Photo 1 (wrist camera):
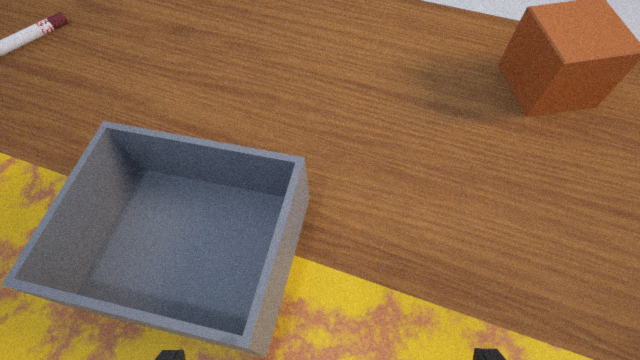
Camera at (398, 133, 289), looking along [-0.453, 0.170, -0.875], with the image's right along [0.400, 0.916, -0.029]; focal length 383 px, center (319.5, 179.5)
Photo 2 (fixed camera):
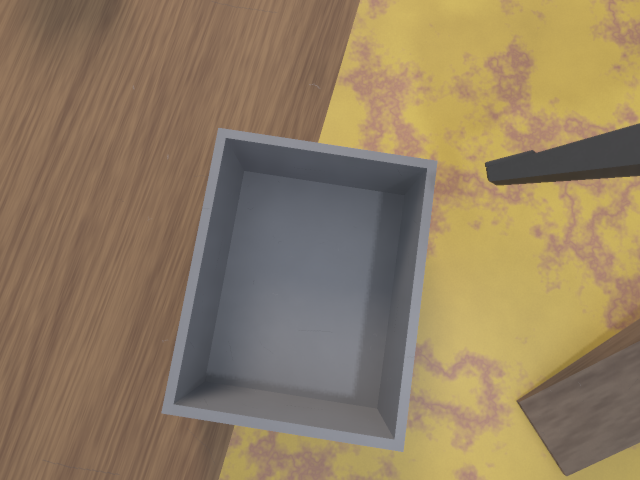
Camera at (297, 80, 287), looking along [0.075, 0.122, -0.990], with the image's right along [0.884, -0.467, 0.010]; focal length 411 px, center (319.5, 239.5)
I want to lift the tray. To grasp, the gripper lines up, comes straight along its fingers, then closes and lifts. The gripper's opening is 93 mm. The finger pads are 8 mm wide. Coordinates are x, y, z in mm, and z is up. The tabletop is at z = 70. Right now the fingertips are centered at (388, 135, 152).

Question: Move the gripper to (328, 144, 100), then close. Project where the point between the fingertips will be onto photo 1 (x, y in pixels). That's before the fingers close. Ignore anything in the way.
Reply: (296, 241)

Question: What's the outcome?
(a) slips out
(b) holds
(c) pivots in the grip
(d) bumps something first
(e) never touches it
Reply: b
